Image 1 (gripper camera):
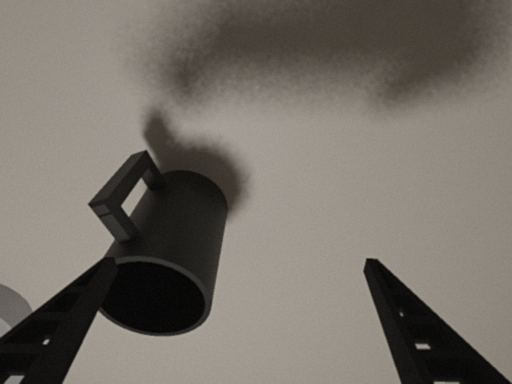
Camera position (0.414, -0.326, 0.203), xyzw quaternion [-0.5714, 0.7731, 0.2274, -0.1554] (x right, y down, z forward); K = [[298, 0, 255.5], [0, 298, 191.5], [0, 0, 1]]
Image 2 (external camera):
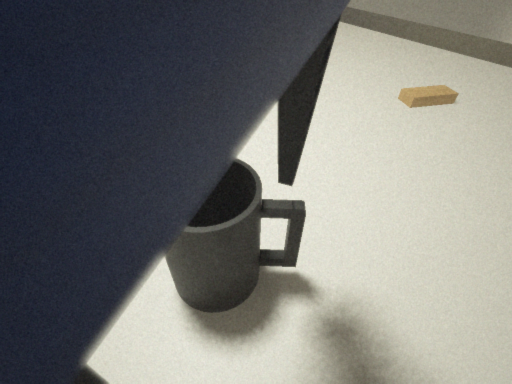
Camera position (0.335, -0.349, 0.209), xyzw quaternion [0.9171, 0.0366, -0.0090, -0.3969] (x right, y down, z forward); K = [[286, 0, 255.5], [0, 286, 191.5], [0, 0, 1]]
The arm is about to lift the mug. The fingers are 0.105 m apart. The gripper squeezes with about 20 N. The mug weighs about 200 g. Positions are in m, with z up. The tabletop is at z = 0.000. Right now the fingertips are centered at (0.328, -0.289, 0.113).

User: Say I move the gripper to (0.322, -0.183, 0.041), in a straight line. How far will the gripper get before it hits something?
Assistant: About 0.097 m

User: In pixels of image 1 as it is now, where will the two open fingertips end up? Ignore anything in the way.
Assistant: (30, 225) and (179, 225)

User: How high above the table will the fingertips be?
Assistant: 0.041 m

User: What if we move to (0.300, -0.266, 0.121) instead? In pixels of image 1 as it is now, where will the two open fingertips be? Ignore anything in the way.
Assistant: (96, 329) and (324, 332)

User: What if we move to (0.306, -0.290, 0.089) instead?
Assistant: (157, 260) and (356, 261)

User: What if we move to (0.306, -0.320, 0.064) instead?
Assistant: (217, 218) and (398, 219)

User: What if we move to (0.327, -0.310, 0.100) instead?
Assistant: (168, 234) and (402, 235)

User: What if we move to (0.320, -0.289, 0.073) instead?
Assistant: (153, 221) and (345, 221)

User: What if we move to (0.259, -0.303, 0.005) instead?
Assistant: (227, 223) and (353, 223)

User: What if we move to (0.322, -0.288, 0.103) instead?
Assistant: (129, 257) and (356, 258)
